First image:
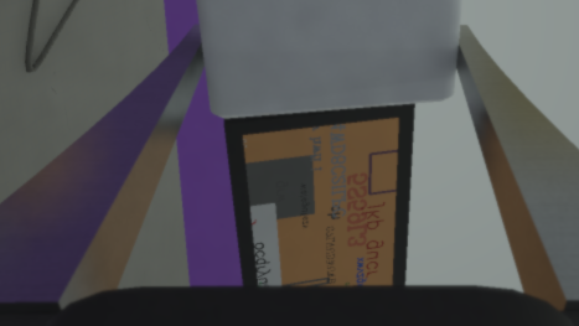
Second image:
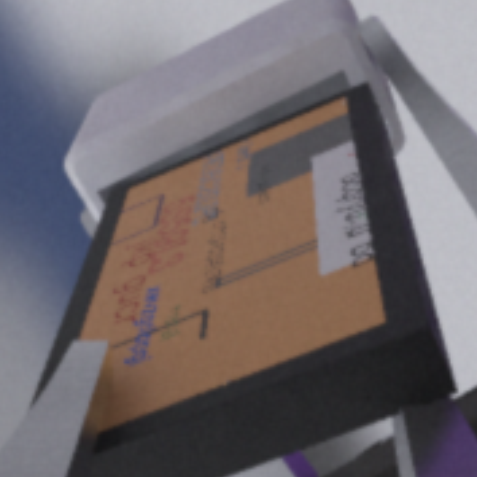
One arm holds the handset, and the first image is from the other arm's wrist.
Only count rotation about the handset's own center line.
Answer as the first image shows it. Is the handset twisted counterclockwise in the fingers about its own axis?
No
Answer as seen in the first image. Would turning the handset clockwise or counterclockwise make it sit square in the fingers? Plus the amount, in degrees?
Counterclockwise, 24°
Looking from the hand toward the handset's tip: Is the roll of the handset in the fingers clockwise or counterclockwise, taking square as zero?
Counterclockwise
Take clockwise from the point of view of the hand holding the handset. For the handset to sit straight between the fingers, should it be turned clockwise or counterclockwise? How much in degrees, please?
Clockwise, 24°
